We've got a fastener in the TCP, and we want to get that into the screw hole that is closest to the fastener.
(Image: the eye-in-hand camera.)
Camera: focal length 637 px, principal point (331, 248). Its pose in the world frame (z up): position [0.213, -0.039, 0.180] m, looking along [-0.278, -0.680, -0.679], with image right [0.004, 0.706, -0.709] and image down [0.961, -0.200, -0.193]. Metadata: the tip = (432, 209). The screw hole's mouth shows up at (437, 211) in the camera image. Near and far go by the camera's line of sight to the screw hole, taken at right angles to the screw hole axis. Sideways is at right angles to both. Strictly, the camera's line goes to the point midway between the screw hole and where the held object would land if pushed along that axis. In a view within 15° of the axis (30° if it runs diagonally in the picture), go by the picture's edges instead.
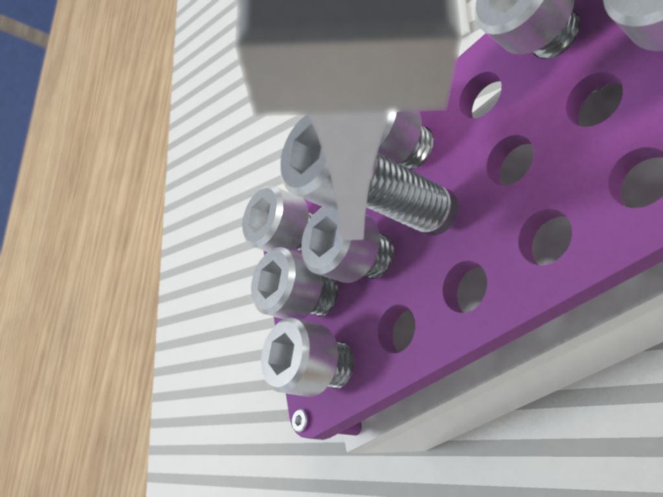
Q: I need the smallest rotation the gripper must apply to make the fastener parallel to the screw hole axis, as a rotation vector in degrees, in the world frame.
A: [0, 0, 0]

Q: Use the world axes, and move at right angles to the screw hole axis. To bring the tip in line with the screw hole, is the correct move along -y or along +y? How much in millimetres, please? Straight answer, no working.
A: 3.3 mm -y

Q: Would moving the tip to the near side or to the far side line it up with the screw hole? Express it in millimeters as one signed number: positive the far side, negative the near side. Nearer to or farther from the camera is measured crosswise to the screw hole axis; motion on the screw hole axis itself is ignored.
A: 4.0

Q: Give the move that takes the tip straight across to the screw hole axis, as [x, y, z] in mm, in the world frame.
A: [-2.3, -3.3, -0.3]

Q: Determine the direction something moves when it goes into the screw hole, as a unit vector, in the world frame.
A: [0.07, 0.03, -1.00]

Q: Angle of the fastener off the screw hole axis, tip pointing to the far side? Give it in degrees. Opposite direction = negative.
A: 0

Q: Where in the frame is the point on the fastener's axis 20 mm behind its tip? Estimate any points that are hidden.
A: (374, 181)

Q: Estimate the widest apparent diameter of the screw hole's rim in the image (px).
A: 50

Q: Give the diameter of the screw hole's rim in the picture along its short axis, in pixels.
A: 36

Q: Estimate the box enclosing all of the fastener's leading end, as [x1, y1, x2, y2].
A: [413, 186, 451, 232]

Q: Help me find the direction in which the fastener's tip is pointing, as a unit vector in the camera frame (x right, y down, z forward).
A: [0.73, 0.26, 0.64]

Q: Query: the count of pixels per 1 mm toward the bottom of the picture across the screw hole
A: 4.0

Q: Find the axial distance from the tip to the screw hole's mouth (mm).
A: 6.5

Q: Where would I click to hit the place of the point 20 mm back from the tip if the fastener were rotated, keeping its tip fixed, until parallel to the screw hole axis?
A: (374, 181)

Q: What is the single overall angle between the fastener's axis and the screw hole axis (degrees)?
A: 0
